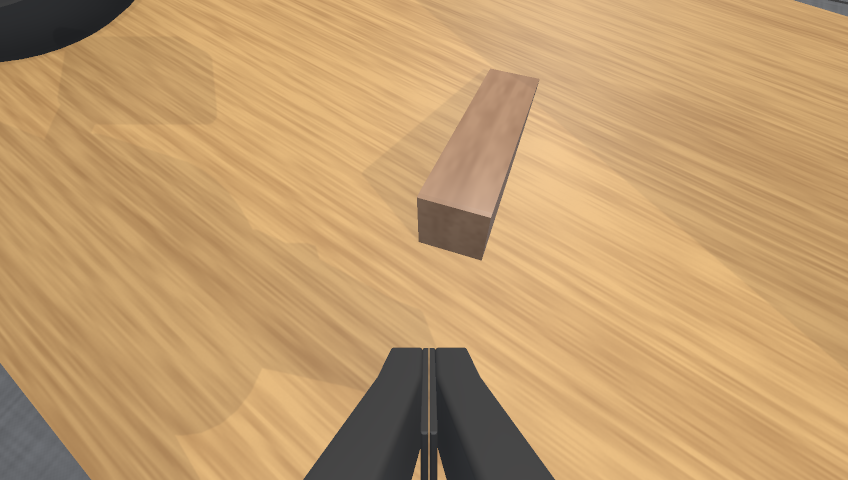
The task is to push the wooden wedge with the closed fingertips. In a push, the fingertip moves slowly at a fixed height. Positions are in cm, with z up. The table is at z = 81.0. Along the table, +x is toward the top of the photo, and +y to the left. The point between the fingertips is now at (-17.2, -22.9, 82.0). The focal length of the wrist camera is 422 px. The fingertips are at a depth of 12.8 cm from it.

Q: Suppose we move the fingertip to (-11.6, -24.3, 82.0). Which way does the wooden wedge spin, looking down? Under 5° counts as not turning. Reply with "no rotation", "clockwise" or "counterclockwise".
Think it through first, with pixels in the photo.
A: The push goes from (428, 378) to (465, 224).
In the photo, it goes mostly up.
The center of mass is at (479, 161).
The push's line passes through the center of mass.
Pushing up, through the center of mass, slides it with almost no turn.
Answer: no rotation
